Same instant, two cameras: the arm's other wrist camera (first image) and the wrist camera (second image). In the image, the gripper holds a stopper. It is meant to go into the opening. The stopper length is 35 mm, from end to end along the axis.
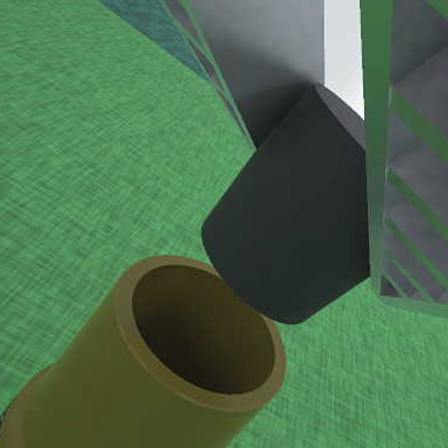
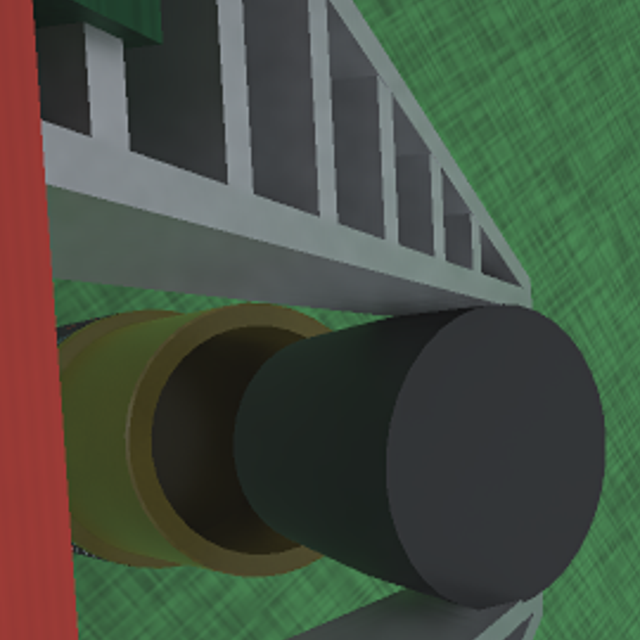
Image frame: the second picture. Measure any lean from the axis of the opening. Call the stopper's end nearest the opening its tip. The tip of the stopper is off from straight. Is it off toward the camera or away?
toward

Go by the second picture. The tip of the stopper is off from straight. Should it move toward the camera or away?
away
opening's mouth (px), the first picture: (209, 324)
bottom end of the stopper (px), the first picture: (258, 267)
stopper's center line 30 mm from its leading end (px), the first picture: (361, 167)
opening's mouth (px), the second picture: (266, 440)
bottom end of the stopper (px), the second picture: (328, 441)
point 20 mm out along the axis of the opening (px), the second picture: (334, 441)
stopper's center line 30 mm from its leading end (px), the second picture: (476, 455)
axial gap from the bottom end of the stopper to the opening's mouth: 18 mm
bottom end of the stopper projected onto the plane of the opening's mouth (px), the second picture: (268, 440)
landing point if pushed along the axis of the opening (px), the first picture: (210, 323)
